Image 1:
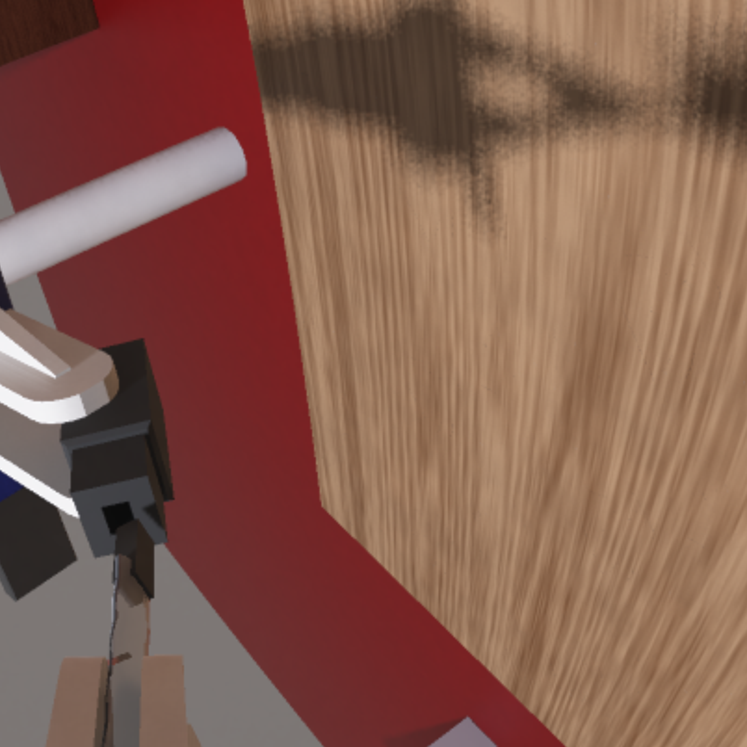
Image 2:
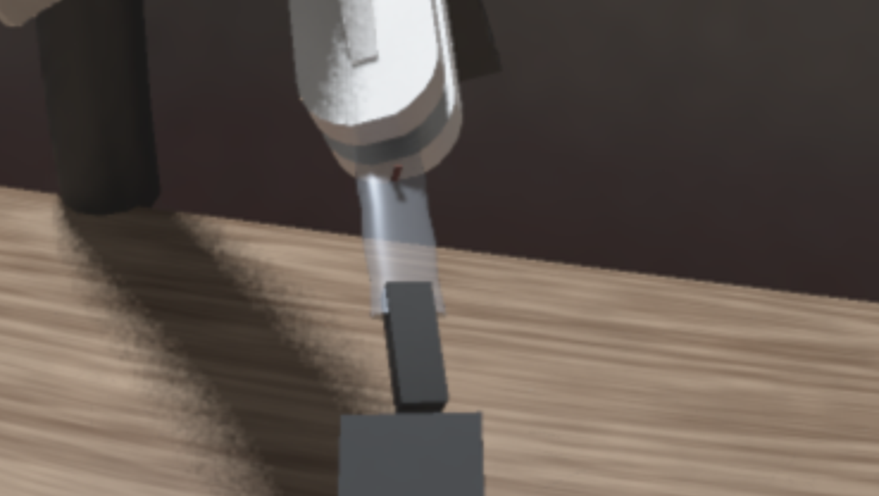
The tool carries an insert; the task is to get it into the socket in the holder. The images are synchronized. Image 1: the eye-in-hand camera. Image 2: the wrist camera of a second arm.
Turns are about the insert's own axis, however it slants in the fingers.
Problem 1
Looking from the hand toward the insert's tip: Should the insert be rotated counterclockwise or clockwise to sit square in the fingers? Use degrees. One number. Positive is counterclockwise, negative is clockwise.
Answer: -26.9
